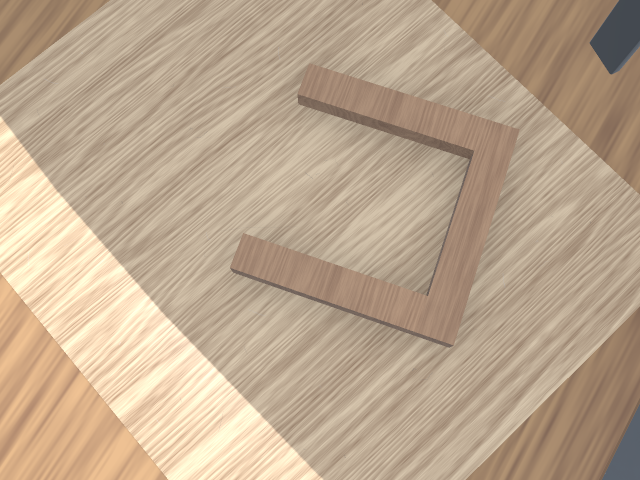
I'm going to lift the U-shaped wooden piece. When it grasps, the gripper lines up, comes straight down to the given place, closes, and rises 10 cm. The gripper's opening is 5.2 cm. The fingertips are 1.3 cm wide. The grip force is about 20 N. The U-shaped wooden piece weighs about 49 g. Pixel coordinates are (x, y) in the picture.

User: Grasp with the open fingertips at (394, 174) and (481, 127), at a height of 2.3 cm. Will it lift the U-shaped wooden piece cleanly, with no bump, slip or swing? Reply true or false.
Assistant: false
